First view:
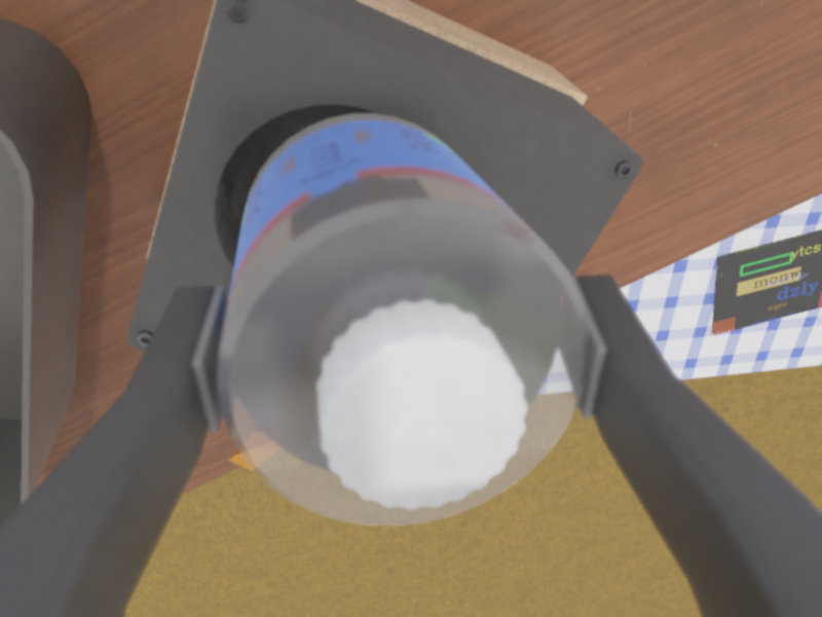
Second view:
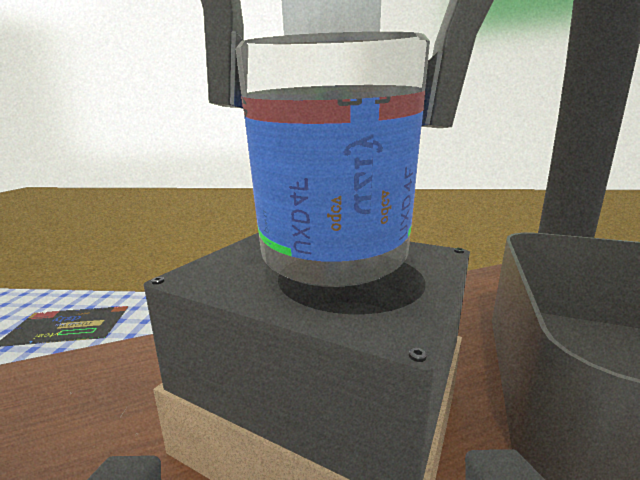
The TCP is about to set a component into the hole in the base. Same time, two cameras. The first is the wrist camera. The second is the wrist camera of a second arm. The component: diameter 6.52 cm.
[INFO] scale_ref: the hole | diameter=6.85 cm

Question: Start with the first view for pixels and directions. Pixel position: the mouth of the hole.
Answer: x=333, y=219
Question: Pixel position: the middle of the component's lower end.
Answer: x=364, y=233
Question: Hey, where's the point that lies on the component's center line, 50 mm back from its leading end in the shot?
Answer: x=388, y=309
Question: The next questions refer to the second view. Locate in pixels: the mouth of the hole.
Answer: x=350, y=276
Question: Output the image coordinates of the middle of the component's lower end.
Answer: x=334, y=247
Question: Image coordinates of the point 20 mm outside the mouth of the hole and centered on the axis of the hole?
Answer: x=351, y=236
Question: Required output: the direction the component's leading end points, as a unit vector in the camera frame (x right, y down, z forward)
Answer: [0.03, 0.88, 0.46]
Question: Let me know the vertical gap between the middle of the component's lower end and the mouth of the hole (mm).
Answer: 16 mm
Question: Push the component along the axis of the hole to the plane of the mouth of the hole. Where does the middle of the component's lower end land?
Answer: x=334, y=279
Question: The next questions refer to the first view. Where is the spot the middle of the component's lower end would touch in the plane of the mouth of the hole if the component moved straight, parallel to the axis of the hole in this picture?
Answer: x=359, y=208
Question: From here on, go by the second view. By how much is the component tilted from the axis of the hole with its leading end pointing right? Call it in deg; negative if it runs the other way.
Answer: +0.8
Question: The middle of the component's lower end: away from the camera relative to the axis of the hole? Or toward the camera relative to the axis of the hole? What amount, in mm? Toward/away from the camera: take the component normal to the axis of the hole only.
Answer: toward, 3 mm
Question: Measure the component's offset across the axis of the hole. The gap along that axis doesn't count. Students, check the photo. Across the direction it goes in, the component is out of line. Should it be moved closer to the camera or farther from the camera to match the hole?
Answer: Farther
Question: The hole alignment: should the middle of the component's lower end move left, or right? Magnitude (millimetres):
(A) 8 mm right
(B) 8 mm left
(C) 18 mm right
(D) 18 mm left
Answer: A
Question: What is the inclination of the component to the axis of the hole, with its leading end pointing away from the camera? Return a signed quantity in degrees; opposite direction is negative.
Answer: +8.7
